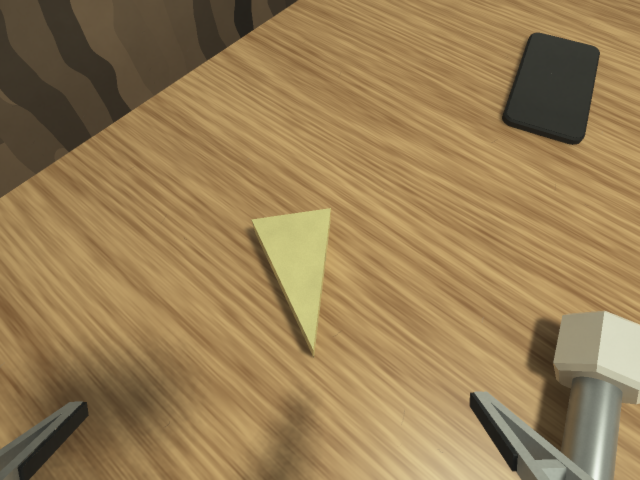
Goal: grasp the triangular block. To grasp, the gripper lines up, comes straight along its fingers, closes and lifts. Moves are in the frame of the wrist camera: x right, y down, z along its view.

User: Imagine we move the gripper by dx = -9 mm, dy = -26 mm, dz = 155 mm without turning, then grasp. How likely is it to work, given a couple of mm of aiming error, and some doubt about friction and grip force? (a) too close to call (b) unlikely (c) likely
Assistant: a
